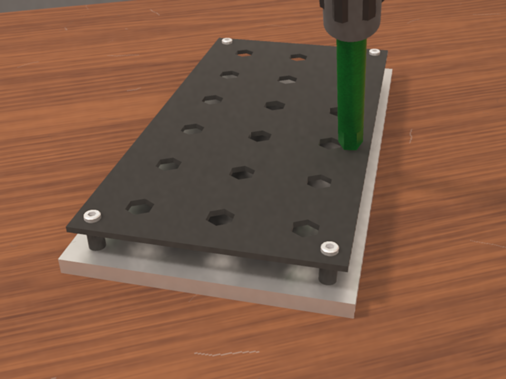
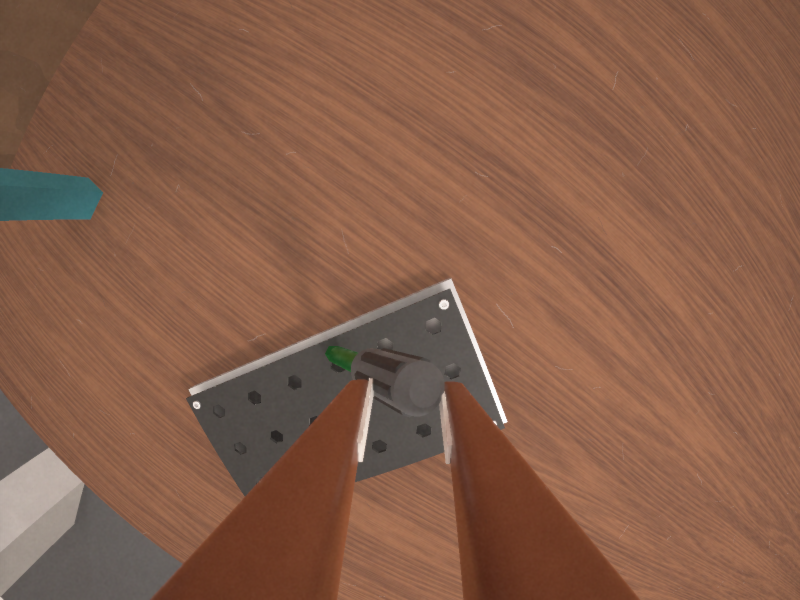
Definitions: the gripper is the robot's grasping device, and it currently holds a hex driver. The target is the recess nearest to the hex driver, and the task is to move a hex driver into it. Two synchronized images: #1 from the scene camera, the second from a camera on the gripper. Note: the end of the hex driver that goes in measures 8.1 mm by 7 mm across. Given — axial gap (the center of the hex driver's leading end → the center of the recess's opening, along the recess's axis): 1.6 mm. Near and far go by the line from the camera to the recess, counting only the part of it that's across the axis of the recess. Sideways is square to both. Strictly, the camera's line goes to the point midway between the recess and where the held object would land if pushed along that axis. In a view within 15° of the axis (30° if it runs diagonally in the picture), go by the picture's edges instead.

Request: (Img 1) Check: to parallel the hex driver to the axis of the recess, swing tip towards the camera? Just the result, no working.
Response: yes

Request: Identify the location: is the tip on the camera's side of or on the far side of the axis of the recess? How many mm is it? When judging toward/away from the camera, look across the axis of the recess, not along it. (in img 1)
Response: camera's side, 1.3 mm

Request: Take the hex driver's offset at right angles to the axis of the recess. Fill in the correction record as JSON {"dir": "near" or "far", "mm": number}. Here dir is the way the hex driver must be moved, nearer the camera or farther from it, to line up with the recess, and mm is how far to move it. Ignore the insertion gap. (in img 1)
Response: {"dir": "far", "mm": 1.3}

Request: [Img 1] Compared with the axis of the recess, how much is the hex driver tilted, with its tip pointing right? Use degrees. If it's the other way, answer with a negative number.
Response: 3

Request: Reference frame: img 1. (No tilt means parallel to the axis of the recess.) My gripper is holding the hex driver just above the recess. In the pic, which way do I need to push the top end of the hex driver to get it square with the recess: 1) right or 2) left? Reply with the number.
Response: 1
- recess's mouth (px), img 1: (330, 143)
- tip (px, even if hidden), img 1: (350, 142)
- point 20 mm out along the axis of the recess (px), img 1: (333, 88)
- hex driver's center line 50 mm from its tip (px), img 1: (351, 34)
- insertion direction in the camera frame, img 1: [0.01, 0.84, 0.54]
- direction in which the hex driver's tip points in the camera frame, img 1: [0.12, 0.51, 0.85]
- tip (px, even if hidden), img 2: (332, 353)
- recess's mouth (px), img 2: (338, 365)
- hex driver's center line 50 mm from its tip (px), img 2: (366, 367)
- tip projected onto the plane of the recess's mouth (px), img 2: (333, 352)
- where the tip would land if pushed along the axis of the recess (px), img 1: (350, 146)

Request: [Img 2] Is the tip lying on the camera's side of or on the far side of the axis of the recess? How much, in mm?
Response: camera's side, 4.6 mm
